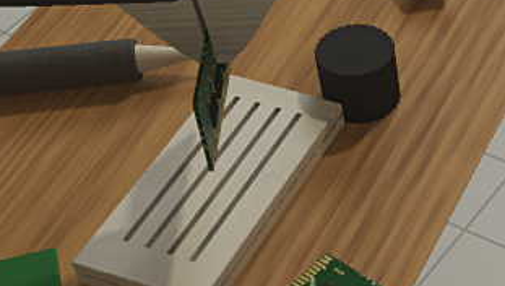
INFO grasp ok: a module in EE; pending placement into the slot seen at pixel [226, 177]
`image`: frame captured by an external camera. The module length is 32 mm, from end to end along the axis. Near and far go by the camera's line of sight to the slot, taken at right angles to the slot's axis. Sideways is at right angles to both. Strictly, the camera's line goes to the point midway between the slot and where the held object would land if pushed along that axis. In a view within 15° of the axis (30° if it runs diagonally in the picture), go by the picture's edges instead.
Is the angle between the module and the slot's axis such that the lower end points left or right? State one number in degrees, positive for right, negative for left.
-1.1
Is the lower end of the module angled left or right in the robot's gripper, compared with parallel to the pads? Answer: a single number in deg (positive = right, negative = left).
-1.4
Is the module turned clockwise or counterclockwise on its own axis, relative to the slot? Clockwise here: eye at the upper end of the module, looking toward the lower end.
Counterclockwise
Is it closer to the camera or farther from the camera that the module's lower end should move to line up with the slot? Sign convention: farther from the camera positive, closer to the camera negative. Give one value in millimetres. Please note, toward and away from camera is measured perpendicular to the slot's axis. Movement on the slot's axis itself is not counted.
-8
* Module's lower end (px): (225, 90)
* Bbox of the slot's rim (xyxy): [167, 108, 280, 253]
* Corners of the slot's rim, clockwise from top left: (275, 108), (280, 110), (173, 253), (167, 251)
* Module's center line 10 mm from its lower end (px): (220, 69)
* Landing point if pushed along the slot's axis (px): (242, 158)
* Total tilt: 1.6 degrees
